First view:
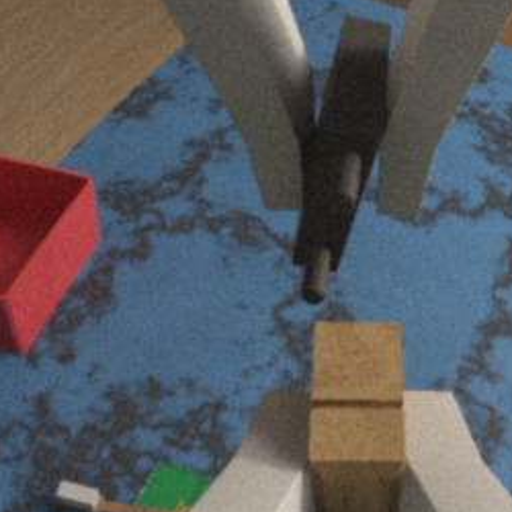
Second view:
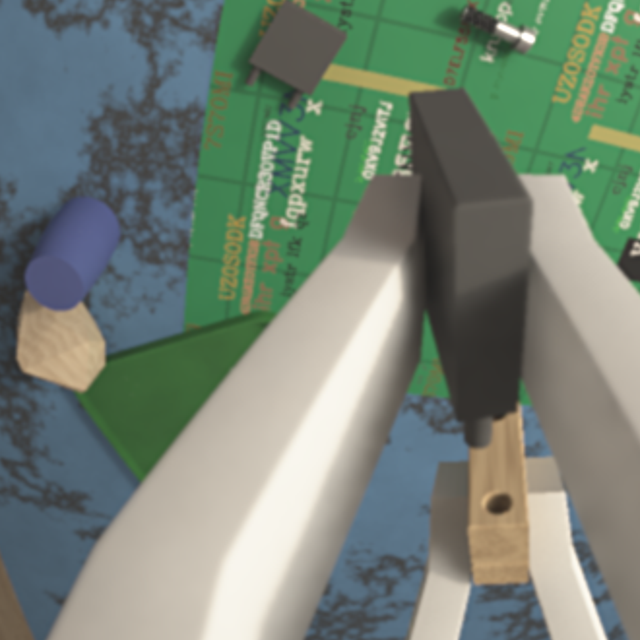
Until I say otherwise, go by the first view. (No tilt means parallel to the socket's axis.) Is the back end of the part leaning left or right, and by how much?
Right, 3°
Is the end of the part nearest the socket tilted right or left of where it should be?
left
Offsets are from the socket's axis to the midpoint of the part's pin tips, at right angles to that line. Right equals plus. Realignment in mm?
6.0 mm
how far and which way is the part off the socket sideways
6.0 mm left
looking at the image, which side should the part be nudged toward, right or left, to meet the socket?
right
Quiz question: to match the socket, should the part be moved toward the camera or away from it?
Away from it
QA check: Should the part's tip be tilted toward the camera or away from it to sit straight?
The tip should be tilted 3° toward the camera.
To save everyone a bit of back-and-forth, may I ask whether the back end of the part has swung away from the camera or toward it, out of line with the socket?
Toward
